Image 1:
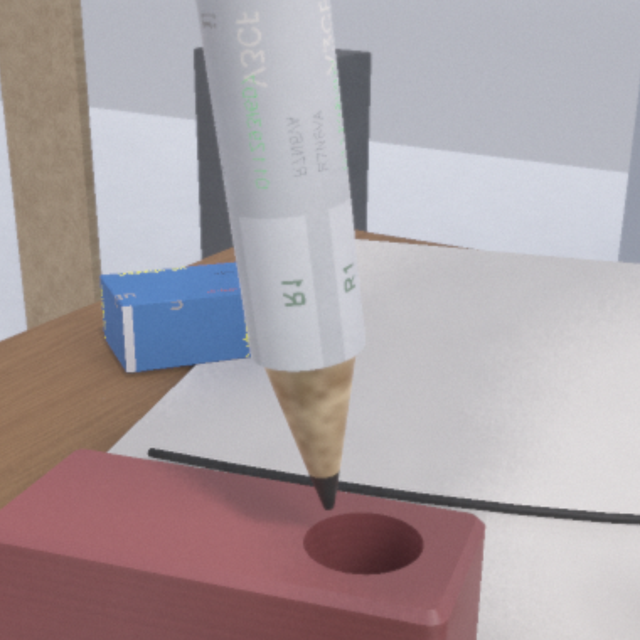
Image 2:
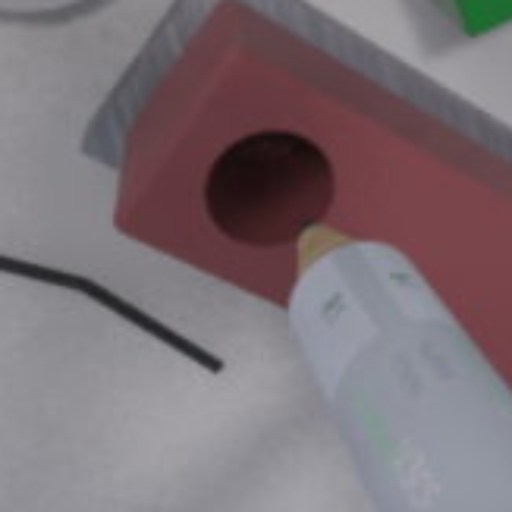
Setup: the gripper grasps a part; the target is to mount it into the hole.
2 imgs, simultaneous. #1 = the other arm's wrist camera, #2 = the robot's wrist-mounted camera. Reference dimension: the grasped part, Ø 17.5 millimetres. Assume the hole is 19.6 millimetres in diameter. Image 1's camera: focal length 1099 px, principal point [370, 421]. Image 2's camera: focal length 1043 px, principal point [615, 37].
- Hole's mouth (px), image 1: [363, 542]
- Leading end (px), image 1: [329, 507]
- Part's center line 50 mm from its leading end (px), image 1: [289, 206]
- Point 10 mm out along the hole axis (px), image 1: [365, 487]
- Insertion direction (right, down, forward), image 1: [-0.03, 0.91, 0.41]
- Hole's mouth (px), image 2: [271, 189]
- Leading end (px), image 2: [305, 223]
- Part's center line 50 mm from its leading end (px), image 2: [407, 386]
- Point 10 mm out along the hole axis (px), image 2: [276, 213]
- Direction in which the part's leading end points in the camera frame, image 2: [-0.49, -0.23, 0.84]
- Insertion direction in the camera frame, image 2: [-0.37, -0.23, 0.90]
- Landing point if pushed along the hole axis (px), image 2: [302, 211]
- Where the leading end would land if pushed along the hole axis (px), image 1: [328, 533]
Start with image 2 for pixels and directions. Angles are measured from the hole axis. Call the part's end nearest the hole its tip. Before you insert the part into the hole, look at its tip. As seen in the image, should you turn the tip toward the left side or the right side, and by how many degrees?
The right side, 7 degrees
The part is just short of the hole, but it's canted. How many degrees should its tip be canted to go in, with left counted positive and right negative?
-7°
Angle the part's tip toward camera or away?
away
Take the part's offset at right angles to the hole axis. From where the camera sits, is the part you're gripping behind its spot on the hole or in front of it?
Behind
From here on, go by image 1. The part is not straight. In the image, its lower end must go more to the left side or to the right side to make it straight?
left
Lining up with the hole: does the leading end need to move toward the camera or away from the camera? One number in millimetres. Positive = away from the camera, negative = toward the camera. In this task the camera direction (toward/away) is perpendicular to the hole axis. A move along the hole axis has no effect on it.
-2.7
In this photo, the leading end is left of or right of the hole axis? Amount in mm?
Left, 5.7 mm
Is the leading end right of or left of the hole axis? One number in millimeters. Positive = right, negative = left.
-5.7
